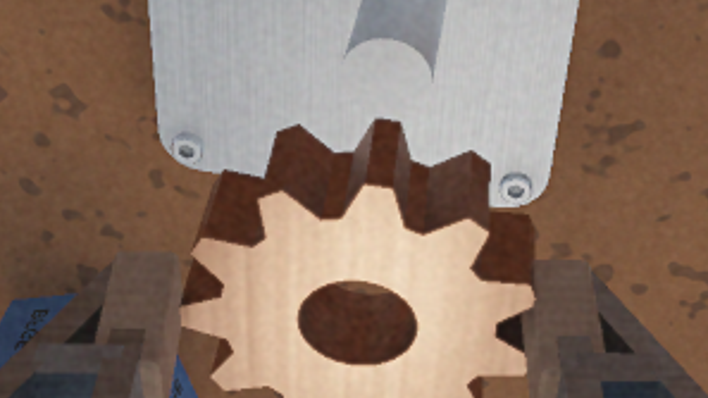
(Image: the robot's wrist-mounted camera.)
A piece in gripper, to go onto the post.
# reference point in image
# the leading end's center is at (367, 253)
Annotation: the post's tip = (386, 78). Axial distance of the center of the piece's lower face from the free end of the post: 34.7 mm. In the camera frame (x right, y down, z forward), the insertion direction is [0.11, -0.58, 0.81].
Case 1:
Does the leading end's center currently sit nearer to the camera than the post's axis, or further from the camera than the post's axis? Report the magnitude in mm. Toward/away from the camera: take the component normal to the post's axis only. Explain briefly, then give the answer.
Leading end at (367, 253), post at (386, 78)
Gap along the axis ≈ 34.7 mm
Pushed straight on, it lands at (404, 83)
Its miss has a component of 1.6 px further from the camera
Scale that way ≈ 6.03 px/mm
Offset = 1.6 / 6.03 = 0.3 mm
Answer: 0.3 mm further
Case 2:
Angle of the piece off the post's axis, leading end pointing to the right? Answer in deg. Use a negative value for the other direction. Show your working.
Leading end at (367, 253)
10 mm back along its center line: (358, 316)
If it were straight, that would be at (354, 315)
The difference has a component of 4.4 px to the right
At about 9.37 px/mm, that's 4.4 / 9.37 = 0.5 mm
Its back end leans asin(0.5 / 10) = 3° that way, so its leading end points to the left
Answer: -3
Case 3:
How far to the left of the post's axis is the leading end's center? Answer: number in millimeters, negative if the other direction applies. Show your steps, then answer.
Leading end at (367, 253), post at (386, 78)
Gap along the axis ≈ 34.7 mm
Pushed straight on, it lands at (404, 83)
Its miss has a component of 19.2 px to the right
Scale that way ≈ 7.32 px/mm
Offset = 19.2 / 7.32 = 2.6 mm
Answer: -2.6
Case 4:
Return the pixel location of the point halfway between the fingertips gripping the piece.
(354, 284)
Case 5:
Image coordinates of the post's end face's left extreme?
(341, 67)
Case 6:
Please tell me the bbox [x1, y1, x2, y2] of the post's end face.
[341, 38, 431, 115]
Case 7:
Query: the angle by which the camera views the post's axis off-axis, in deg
34
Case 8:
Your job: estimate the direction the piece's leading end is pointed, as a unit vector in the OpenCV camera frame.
[0.06, -0.59, 0.80]
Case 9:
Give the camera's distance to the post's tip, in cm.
16.4 cm
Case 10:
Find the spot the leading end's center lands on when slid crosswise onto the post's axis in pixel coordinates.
(345, 246)
